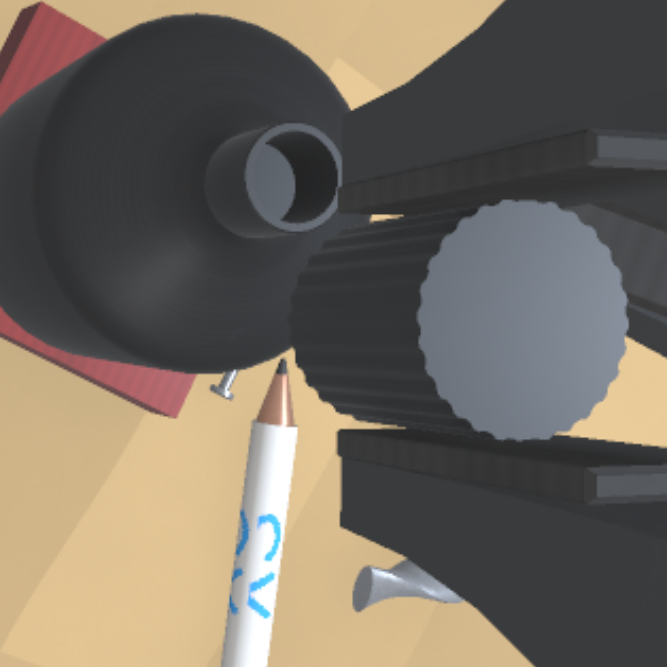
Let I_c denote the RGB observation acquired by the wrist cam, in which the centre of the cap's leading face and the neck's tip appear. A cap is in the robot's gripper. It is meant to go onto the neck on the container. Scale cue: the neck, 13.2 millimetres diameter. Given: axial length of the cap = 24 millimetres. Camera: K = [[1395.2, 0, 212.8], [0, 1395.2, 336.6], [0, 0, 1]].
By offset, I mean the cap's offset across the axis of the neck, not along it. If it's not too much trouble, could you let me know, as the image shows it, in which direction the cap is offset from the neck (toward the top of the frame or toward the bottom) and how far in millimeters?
Toward the bottom of the frame, 15.6 mm

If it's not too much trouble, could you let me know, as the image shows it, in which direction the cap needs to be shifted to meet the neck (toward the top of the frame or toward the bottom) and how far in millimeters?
Toward the top of the frame, 15.6 mm

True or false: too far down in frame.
True

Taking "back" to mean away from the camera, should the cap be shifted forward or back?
back

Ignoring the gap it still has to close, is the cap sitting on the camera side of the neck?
Yes

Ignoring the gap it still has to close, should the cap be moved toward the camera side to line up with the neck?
No
